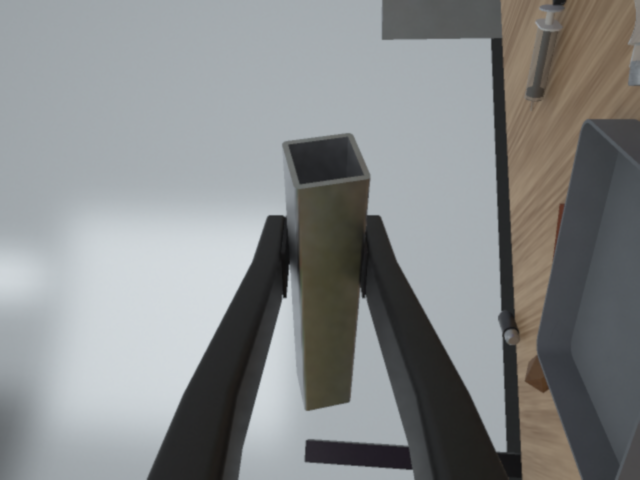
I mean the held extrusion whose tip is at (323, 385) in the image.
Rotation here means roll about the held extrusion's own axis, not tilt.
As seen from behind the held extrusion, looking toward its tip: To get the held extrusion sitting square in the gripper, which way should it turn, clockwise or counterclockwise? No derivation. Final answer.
Clockwise

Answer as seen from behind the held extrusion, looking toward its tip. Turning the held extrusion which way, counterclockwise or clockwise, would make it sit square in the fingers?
Clockwise

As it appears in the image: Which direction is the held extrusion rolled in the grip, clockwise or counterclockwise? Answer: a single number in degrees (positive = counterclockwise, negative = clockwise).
12

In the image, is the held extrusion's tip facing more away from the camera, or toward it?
Away

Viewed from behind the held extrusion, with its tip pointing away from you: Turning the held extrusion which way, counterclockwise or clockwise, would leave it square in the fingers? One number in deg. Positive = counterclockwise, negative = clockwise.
-12
